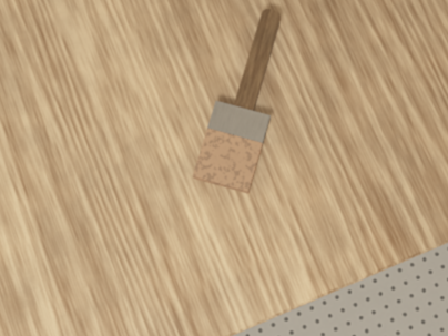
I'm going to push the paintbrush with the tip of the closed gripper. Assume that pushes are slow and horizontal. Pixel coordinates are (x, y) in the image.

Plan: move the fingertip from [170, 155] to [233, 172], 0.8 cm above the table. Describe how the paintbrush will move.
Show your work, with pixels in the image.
In the image, it goes mostly right.
The center of mass is at [241, 114].
The push's line passes below the center of mass.
Pushing right, below the center of mass, turns it counterclockwise.
Answer: It slides, and turns counterclockwise by about 25° (seen from above).
